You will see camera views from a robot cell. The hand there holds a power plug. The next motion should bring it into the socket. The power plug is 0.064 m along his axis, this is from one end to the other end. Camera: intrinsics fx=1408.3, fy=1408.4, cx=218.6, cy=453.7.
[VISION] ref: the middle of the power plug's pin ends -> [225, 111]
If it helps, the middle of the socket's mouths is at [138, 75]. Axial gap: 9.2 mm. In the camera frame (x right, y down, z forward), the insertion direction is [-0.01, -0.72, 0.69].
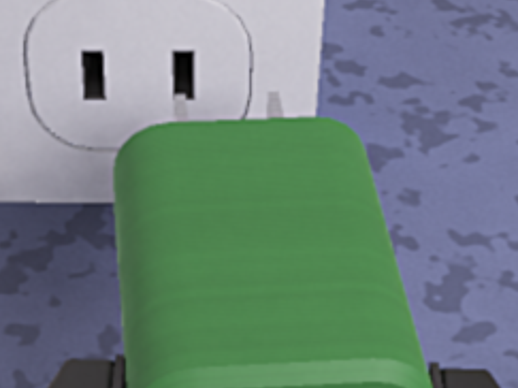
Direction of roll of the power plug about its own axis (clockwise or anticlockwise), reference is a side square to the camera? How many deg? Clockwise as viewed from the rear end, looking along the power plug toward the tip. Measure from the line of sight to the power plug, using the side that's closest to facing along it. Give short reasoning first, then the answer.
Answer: Across its tip, its midline runs from [173, 113] to [277, 109]
Square to the camera, that would run from [174, 120] to [276, 102]
So it's rolled about 9° clockwise
Answer: clockwise, 9 deg
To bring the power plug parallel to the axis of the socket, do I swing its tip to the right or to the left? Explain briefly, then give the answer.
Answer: Tip at [225, 111]
50 mm back along its center line: [268, 360]
If it were straight, that would be at [233, 359]
The difference has a component of 34.9 px to the right
At about 8.89 px/mm, that's 34.9 / 8.89 = 3.9 mm
Its rear end leans asin(3.9 / 50) = 4° that way, so its tip points to the left
Answer: right
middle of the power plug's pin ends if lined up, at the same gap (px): [136, 112]
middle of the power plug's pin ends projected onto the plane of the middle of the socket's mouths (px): [224, 75]
